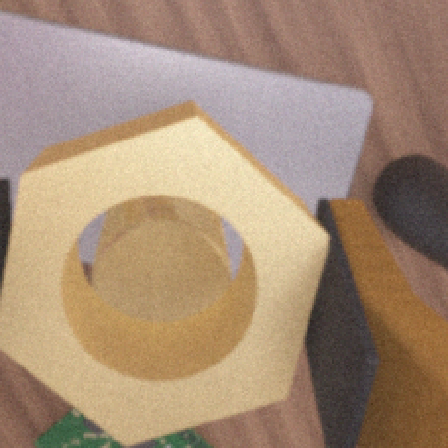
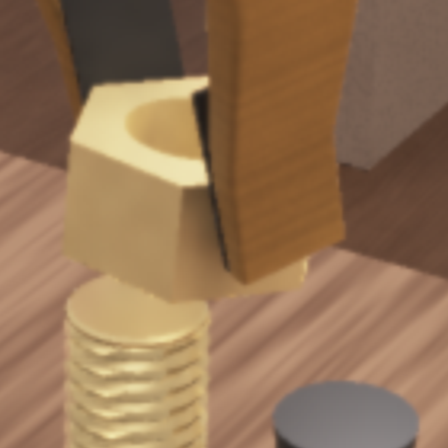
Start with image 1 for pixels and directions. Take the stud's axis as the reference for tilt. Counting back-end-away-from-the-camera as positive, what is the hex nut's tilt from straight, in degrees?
-4 degrees

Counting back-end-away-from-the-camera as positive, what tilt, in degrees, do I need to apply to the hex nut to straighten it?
4 degrees

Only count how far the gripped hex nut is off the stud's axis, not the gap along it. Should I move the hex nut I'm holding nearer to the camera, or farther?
I should move it farther.

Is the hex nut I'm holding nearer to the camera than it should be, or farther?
It's nearer than it should be.

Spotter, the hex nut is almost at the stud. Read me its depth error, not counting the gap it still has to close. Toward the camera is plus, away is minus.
+10.3 mm
